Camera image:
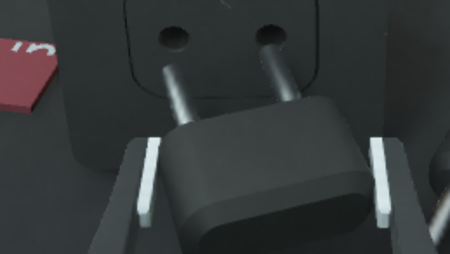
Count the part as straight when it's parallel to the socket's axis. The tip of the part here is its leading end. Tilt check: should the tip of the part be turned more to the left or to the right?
right
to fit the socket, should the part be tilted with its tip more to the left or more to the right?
right
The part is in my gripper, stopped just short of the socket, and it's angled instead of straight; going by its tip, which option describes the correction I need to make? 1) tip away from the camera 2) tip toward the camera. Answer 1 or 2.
1
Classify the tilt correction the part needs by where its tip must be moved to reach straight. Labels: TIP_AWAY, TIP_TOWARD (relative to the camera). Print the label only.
TIP_AWAY
